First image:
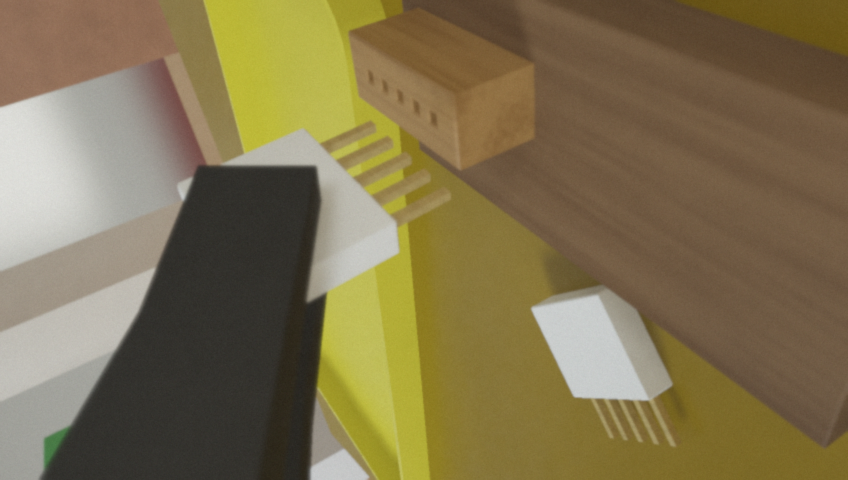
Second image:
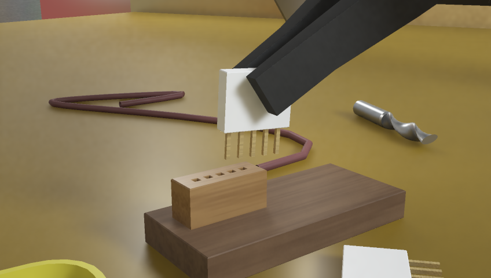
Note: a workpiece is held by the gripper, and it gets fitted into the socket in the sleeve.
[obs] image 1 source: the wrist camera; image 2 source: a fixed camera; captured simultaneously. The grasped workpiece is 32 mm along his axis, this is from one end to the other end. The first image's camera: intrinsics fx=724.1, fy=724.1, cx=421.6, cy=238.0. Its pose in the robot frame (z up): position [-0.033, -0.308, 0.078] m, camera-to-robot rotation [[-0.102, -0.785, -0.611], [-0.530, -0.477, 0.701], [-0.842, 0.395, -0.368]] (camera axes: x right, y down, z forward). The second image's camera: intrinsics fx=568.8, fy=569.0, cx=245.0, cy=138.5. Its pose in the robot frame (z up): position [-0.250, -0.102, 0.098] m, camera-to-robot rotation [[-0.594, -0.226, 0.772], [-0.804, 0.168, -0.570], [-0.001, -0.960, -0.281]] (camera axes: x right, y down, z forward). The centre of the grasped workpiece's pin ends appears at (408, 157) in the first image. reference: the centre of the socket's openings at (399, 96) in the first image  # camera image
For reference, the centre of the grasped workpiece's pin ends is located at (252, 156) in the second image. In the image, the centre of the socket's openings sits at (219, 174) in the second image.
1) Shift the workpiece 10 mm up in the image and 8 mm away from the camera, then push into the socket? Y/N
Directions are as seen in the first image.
No. Swing the workpiece's tail end 3° up in the image, pivoting on its leading end. Turn it 9° counterclockwise, as seen from its tail end. Then make that move, and slide it straight in.
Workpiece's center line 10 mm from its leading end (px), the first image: (353, 184)
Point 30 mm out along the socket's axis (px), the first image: (229, 161)
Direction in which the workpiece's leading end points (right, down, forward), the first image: [0.82, -0.44, 0.37]
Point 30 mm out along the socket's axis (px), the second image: (218, 93)
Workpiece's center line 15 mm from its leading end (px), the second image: (254, 116)
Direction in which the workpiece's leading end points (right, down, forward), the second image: [-0.05, 0.95, 0.29]
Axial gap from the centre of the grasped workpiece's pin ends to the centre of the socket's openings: 6 mm
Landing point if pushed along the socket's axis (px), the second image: (251, 170)
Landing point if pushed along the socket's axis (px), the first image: (439, 145)
